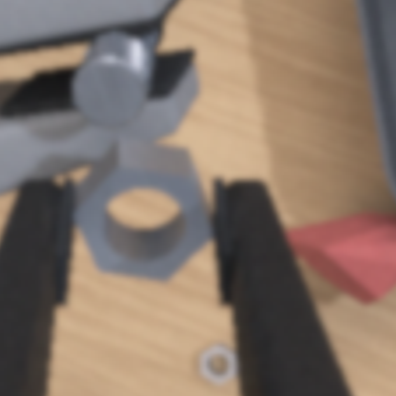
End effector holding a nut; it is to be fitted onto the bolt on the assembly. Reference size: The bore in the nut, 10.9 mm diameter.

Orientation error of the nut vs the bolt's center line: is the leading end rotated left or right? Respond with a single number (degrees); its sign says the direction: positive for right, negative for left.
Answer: -4.1

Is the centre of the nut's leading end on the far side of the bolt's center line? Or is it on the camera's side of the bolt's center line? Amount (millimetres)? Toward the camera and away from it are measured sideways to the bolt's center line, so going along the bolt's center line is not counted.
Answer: Far side, 12.6 mm

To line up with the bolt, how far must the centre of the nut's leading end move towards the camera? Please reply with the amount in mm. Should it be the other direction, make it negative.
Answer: 12.6

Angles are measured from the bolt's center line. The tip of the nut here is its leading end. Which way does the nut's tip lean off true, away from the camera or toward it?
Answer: Toward

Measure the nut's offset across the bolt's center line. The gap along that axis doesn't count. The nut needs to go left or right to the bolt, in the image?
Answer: Left

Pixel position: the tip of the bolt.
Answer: [109, 94]

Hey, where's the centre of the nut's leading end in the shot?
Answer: [143, 193]

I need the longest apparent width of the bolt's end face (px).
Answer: 73 px

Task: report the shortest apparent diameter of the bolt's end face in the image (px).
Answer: 69 px

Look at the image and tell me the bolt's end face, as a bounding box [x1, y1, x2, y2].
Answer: [73, 58, 145, 128]

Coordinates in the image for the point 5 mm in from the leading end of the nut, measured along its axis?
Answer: [143, 212]

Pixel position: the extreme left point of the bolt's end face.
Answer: [73, 86]

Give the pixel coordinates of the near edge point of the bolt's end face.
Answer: [115, 59]

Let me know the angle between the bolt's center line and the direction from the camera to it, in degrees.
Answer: 18.4°

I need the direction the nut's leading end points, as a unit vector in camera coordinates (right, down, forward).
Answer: [0.00, -0.49, 0.87]

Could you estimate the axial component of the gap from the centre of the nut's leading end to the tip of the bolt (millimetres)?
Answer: 1.2 mm

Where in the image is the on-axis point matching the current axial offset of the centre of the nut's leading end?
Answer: [108, 96]

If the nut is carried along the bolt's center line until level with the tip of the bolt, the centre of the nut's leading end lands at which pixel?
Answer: [143, 190]
